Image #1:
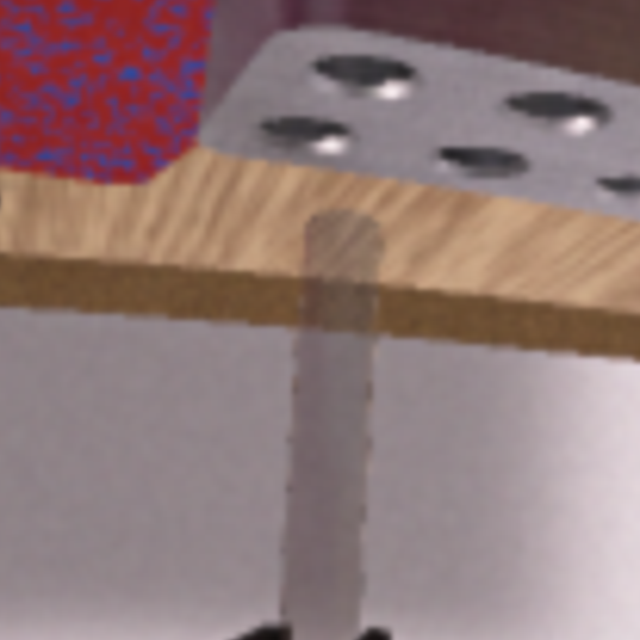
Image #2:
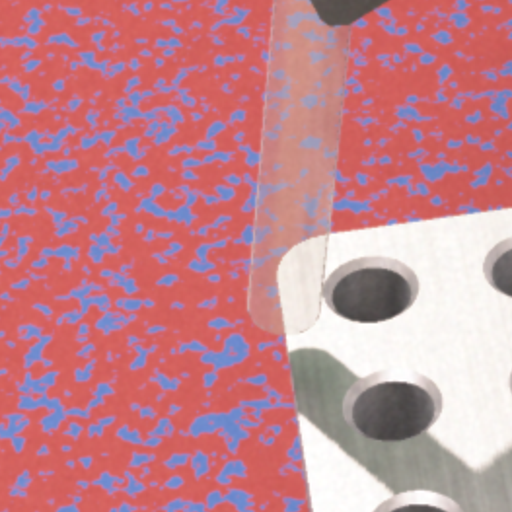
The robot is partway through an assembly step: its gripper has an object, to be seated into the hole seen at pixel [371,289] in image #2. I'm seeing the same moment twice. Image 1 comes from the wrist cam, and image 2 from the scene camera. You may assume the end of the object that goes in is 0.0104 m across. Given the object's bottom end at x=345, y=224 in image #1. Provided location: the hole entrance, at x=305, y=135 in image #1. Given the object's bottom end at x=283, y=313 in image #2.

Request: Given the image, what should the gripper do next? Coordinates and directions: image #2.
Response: Swing the object's back end 10 deg left and 3 deg closer to the camera, pivoting on its tip. Move the object 13 mm right and 10 mm farther from the camera. Then guide it straight in.
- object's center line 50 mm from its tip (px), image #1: x=322, y=587
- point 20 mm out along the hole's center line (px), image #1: x=290, y=288
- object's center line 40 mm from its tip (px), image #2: x=305, y=84
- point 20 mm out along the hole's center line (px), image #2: x=360, y=186
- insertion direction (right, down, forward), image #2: [0.07, 0.71, 0.70]
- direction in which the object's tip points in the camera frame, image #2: [-0.10, 0.76, 0.65]
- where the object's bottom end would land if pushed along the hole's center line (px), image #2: x=288, y=350
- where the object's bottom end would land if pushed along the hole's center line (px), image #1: x=349, y=172
